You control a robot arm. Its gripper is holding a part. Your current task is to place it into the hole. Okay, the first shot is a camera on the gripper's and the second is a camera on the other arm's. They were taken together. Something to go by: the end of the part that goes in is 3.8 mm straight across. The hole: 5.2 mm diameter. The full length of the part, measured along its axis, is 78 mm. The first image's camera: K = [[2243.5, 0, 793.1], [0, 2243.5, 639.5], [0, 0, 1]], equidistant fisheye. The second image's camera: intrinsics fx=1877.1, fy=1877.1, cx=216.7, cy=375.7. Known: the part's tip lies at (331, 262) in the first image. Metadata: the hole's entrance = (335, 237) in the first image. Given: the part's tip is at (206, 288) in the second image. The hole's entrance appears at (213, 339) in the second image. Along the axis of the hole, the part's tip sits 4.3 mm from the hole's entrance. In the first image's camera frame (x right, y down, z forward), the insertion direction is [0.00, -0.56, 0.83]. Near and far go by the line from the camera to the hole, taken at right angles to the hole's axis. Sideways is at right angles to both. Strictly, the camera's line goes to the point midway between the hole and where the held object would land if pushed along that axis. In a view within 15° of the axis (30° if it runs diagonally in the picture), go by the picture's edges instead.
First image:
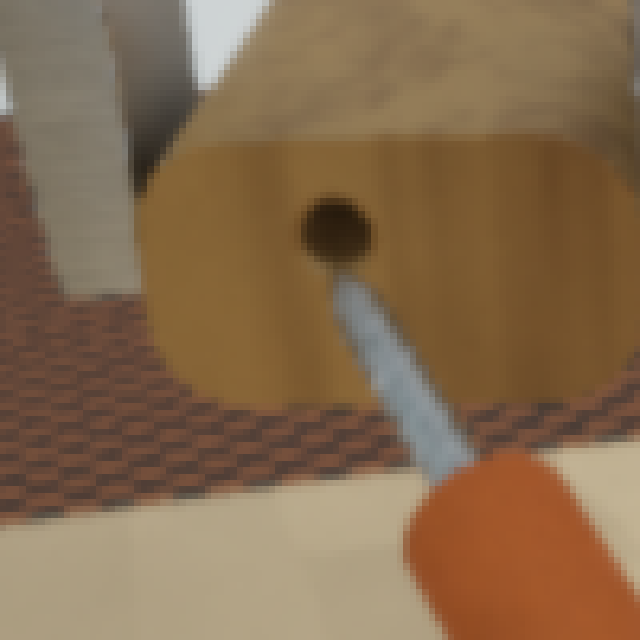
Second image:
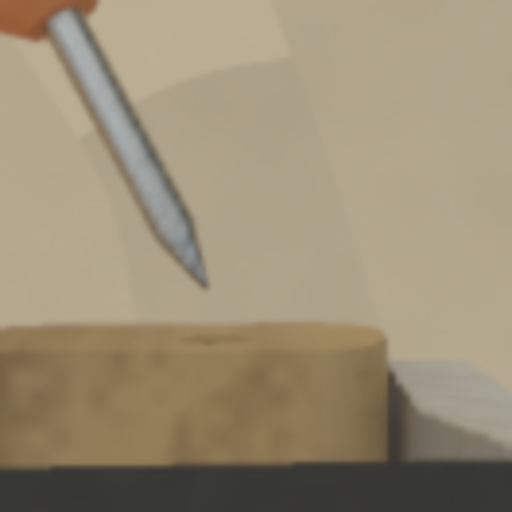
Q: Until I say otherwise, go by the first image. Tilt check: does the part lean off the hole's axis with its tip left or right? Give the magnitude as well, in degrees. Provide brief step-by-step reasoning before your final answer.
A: Tip at (331, 262)
30 mm back along its center line: (497, 543)
If it were straight, that would be at (239, 482)
The difference has a component of 265.3 px right
At about 17.15 px/mm, that's 265.3 / 17.15 = 15.5 mm
Its back end leans asin(15.5 / 30) = 31° that way, so its tip points left
Answer: 31° left
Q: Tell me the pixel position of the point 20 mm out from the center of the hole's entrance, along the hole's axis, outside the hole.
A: (278, 367)
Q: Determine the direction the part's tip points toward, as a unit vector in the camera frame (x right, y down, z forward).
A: [-0.47, -0.67, 0.58]
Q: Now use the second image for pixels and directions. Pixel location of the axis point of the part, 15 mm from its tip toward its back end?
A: (123, 134)
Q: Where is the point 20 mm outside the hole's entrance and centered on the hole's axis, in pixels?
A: (211, 99)
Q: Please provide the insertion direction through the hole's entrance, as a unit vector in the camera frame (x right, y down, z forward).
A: [0.01, 0.99, 0.13]
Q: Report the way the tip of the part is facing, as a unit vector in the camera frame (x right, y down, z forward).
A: [0.47, 0.88, -0.12]
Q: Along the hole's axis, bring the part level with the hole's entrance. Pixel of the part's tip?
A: (207, 339)
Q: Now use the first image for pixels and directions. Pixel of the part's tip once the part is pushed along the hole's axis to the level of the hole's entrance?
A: (342, 237)
